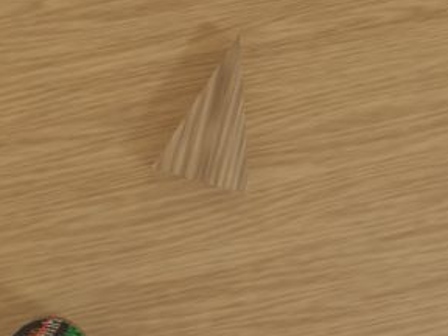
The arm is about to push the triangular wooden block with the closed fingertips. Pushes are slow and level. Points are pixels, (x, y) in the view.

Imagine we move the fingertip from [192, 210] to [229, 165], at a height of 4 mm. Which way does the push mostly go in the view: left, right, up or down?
up

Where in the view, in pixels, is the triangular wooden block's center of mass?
[212, 131]

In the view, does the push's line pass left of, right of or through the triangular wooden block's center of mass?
Right of it

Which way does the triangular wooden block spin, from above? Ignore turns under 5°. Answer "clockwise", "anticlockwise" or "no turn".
anticlockwise
